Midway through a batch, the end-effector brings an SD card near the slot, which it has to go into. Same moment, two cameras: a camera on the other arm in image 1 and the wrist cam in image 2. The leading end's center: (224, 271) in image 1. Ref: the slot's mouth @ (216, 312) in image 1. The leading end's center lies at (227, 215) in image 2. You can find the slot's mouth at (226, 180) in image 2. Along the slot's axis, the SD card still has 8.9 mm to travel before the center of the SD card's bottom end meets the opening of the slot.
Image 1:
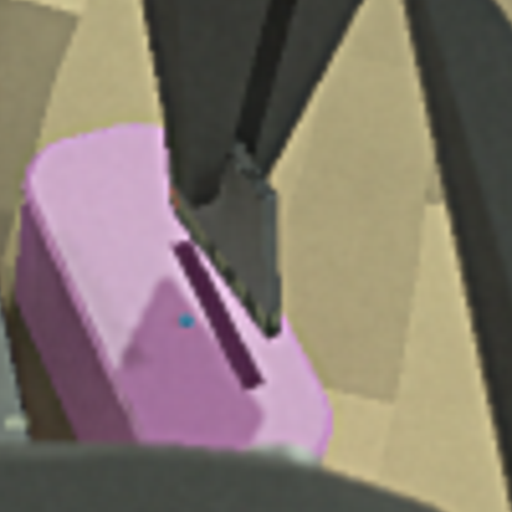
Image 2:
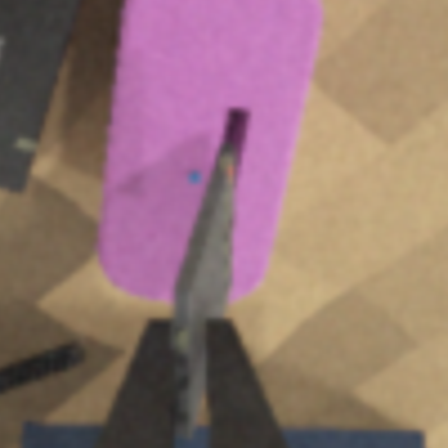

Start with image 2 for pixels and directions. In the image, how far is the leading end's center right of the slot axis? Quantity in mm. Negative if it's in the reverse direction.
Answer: 0.1

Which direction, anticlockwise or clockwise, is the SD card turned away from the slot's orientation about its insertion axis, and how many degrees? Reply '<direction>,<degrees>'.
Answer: anticlockwise,8.1

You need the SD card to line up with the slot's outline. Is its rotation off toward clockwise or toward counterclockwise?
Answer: It's off toward counterclockwise.
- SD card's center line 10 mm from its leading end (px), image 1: (222, 229)
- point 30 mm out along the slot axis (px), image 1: (249, 173)
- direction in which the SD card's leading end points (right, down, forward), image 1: [0.16, 0.55, 0.82]
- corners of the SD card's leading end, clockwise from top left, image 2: (220, 142), (236, 144), (233, 283), (218, 281)
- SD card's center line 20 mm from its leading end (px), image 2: (200, 306)
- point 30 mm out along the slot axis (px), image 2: (227, 319)
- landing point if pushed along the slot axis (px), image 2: (226, 178)
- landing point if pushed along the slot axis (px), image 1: (215, 310)
